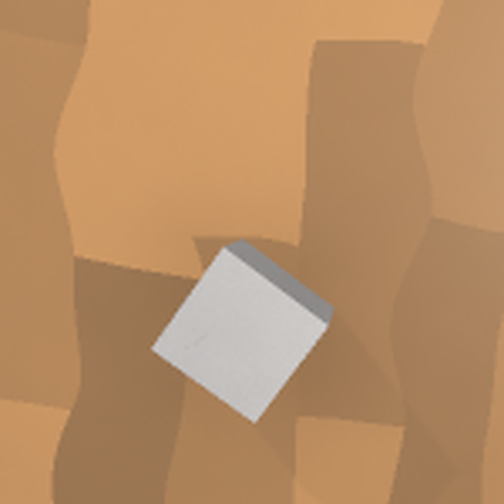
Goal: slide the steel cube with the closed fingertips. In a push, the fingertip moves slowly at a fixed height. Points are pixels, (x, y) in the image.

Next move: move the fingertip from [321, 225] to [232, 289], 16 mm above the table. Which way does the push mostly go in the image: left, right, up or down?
left

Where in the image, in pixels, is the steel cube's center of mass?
[248, 327]

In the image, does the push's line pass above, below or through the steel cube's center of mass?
Above it

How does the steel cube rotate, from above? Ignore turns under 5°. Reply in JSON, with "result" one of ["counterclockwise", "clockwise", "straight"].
{"result": "counterclockwise"}
